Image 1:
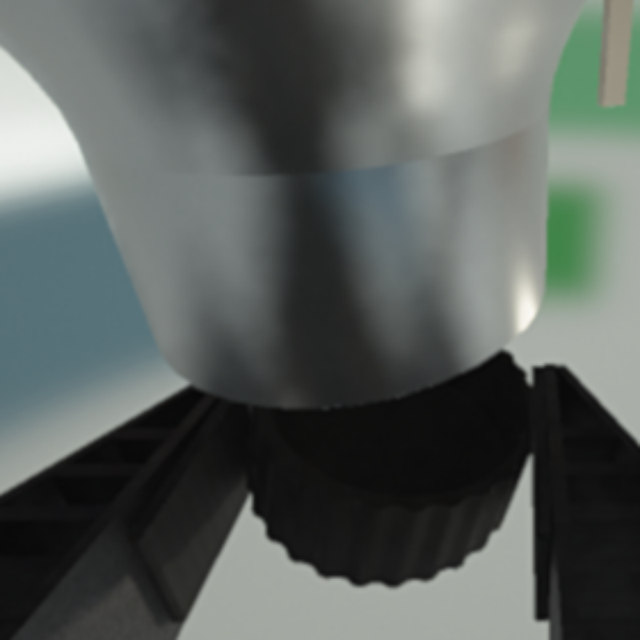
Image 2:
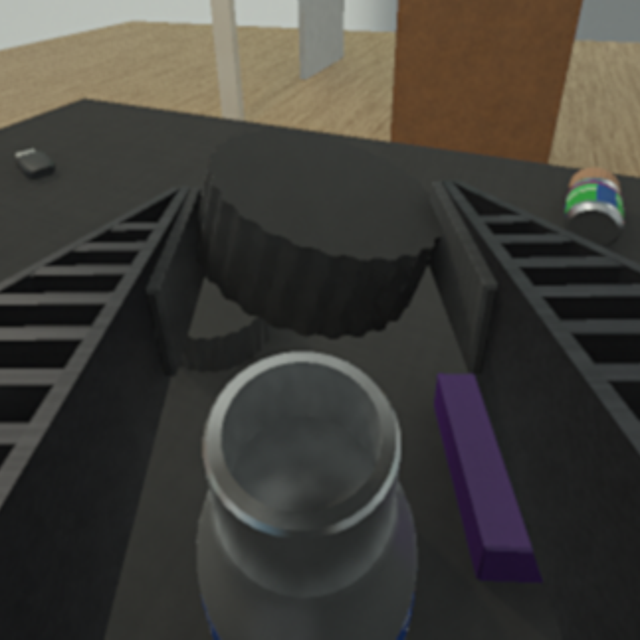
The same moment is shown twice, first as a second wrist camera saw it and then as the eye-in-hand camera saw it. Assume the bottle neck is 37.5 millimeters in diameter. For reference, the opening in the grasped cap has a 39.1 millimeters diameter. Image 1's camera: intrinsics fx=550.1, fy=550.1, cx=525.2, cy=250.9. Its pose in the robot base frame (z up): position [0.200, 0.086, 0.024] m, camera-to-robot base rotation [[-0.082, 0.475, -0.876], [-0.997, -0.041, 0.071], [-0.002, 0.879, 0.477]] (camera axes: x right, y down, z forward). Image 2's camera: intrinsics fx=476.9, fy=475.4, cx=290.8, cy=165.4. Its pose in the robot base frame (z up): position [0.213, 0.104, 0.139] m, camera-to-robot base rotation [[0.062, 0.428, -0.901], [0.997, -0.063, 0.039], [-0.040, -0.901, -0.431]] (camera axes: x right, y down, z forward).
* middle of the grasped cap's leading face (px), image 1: (406, 386)
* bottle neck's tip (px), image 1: (366, 283)
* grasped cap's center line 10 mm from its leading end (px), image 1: (395, 431)
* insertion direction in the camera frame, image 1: [0.00, -0.88, -0.48]
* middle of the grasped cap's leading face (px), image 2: (305, 252)
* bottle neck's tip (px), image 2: (300, 425)
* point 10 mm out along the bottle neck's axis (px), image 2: (299, 389)
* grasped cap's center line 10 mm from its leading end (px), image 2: (318, 210)
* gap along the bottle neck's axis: 28.8 mm
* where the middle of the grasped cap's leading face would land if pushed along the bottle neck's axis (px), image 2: (309, 358)
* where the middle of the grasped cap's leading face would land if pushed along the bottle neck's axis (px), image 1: (384, 217)
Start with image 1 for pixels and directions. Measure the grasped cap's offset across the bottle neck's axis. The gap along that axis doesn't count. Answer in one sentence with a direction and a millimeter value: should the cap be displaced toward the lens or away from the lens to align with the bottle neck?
It should be displaced 16.0 mm toward the lens.
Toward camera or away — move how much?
16.0 mm toward the camera.
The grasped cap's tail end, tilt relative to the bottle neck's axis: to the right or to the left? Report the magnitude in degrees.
15 deg left
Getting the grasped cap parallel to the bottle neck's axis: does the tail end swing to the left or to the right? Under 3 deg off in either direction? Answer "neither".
right
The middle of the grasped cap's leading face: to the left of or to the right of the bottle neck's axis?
right
